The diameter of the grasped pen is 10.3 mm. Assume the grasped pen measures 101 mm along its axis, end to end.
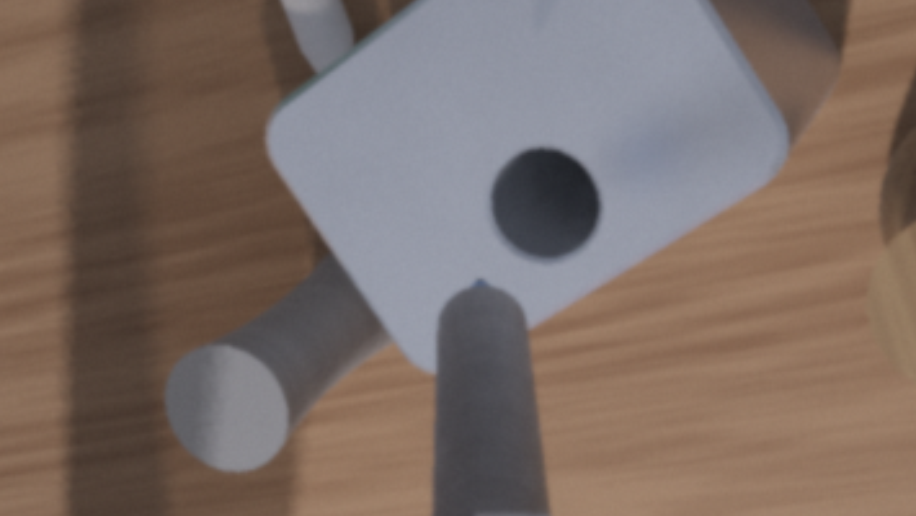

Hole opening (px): (543, 204)
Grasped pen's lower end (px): (480, 282)
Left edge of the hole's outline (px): (489, 200)
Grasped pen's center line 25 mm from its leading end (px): (483, 346)
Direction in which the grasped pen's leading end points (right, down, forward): [0.01, -0.38, 0.92]
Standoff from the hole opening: 29.5 mm
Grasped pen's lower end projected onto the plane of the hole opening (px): (543, 222)
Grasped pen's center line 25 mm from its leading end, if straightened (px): (413, 345)
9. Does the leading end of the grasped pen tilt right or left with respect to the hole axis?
Left
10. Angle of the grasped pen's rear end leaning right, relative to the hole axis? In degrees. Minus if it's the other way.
18
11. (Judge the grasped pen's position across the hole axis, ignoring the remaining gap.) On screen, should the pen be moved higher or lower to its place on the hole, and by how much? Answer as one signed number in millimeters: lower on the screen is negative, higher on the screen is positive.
+2.5 mm
